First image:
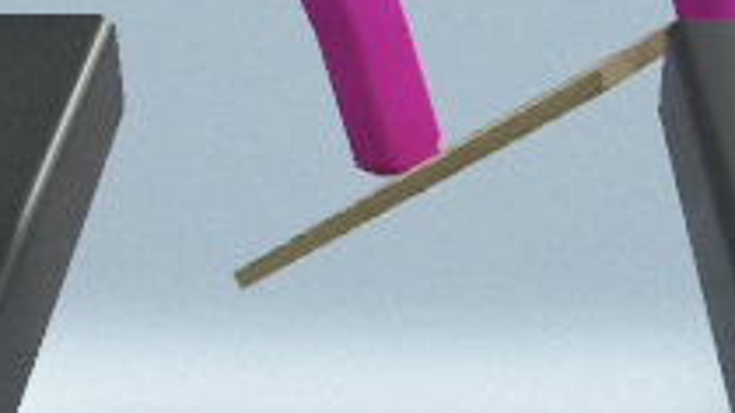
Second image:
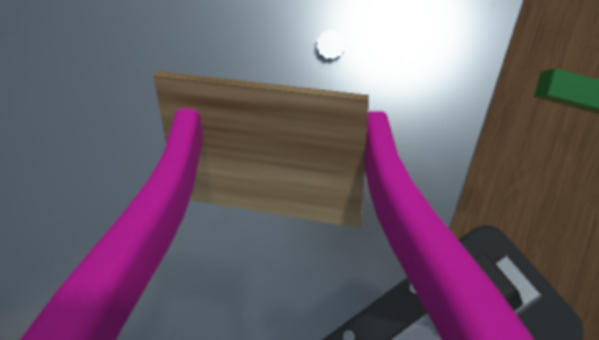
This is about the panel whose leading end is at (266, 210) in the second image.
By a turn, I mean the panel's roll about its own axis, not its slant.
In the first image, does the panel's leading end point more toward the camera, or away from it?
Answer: toward
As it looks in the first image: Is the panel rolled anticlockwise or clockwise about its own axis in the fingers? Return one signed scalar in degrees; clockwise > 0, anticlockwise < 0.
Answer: -16
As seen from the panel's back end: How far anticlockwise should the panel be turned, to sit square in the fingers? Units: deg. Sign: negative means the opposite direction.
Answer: +16
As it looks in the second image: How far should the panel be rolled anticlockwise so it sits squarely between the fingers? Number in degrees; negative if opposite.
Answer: +16
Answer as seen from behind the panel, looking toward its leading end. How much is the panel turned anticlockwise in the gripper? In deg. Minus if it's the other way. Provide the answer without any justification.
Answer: -16
